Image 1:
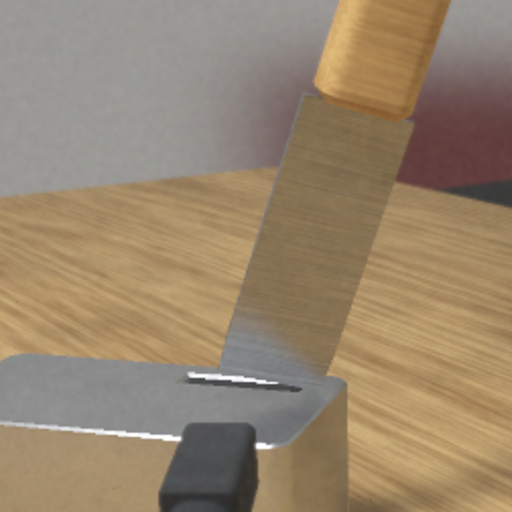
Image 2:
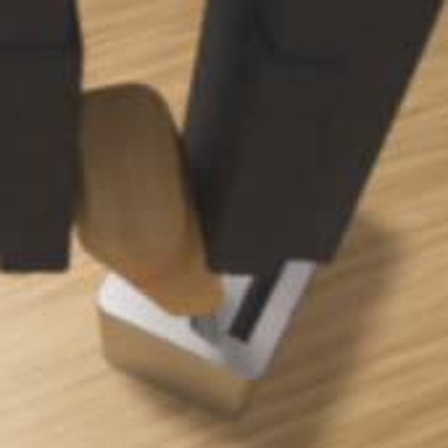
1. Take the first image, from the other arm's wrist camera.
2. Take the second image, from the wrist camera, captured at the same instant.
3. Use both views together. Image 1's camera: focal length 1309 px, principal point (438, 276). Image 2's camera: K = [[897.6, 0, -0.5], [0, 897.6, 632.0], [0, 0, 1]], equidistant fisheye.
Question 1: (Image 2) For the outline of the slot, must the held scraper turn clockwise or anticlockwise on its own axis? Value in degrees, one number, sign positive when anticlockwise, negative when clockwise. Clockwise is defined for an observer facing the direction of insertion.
-31

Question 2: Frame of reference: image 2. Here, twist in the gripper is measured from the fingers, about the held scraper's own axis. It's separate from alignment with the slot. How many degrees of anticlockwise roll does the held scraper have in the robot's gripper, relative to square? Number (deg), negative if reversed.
5

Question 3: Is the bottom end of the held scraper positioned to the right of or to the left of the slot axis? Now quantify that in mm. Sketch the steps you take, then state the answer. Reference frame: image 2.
Bottom at (214, 301), slot at (259, 291)
Gap along the axis ≈ 3.6 mm
Pushed straight in, it lands at (212, 307)
Its miss has a component of 41.6 px to the left
Scale that way ≈ 4.25 px/mm
Offset = 41.6 / 4.25 = 9.8 mm
Final answer: Left, 9.8 mm

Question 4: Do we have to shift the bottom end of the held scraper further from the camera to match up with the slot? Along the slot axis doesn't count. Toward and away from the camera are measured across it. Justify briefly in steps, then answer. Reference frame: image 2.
Image 2: bottom at (214, 301), slot at (259, 291)
Image 1: bottom at (269, 381), slot at (241, 382)
Let g be the gap along the axis, d the offset away from image 2's camera, and s the offset to the right in image 2
s ≈ -9.8 mm
In image 2 it looks -5.5 mm out along the axis: 0.44 g + 0.9 d + 0.05 s = -5.5
In image 1 it looks 0.0 mm out along the axis: 0.95 g + 0.05 d + 0.31 s = 0.0
Solving: g = 3.6 mm, d = -7.3 mm
Final answer: Yes

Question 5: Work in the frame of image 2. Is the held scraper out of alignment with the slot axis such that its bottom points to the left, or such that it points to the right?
Right

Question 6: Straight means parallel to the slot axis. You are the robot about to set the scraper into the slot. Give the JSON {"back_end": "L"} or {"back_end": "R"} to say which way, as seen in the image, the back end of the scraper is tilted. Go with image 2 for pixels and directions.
{"back_end": "L"}

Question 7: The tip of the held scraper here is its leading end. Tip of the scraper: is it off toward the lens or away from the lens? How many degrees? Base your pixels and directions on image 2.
Away from the lens, 19°

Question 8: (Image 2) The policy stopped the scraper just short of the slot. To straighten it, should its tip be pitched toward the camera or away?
Its tip should be pitched toward the camera.

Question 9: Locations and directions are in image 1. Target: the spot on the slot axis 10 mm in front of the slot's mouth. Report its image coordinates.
(240, 337)

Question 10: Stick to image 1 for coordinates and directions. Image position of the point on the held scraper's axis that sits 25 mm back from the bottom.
(304, 273)

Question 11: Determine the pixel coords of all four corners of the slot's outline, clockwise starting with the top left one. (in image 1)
(179, 381), (189, 374), (304, 382), (296, 390)

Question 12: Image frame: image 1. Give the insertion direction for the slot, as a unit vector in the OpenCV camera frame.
[0.00, 0.97, 0.24]

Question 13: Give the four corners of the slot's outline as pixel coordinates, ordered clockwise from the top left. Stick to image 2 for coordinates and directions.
(270, 243), (291, 253), (247, 341), (226, 331)

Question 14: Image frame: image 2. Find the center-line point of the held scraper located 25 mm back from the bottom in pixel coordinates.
(205, 287)

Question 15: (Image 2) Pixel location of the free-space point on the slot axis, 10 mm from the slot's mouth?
(264, 273)

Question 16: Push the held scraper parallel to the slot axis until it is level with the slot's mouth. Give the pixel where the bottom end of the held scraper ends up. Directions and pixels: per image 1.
(269, 397)

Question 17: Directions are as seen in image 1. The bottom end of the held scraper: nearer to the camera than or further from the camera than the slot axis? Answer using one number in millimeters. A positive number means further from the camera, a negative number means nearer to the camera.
-10.9

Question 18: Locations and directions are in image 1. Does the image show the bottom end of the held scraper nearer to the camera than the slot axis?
Yes

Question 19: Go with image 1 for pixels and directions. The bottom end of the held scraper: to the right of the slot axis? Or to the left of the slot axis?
Right

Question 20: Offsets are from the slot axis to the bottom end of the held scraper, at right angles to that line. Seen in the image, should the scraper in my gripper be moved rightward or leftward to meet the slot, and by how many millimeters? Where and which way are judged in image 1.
Leftward, 5.7 mm
